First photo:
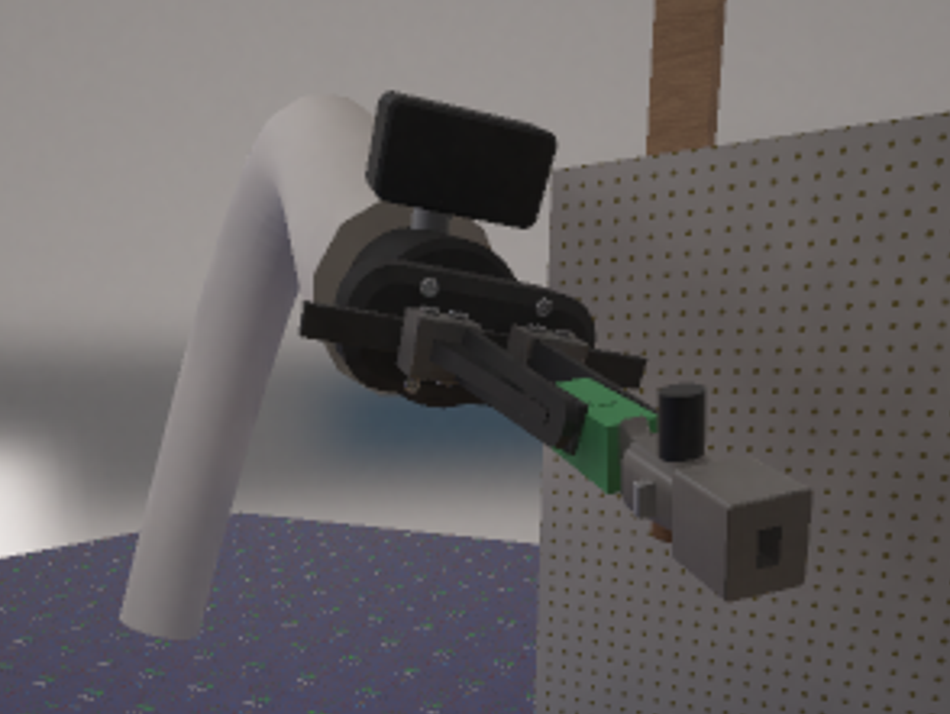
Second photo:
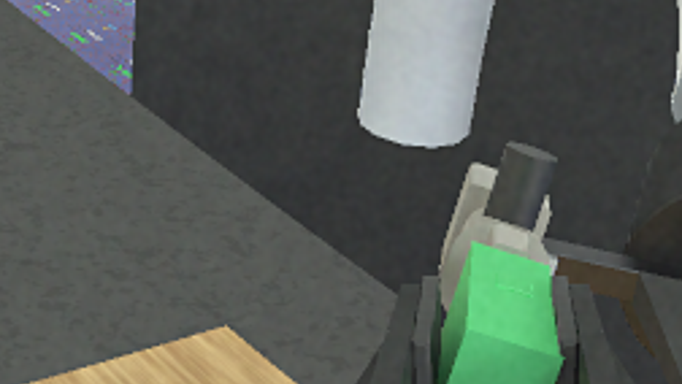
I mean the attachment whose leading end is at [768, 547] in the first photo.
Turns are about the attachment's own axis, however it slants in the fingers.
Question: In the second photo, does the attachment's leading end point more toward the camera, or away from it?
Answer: Away

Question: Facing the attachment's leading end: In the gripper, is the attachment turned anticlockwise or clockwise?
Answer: Anticlockwise

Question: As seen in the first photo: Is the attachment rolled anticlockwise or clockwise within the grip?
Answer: Anticlockwise

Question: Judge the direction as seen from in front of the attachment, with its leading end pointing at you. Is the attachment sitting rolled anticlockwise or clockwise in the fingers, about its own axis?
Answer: Anticlockwise

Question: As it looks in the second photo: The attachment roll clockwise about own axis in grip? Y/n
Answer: Yes
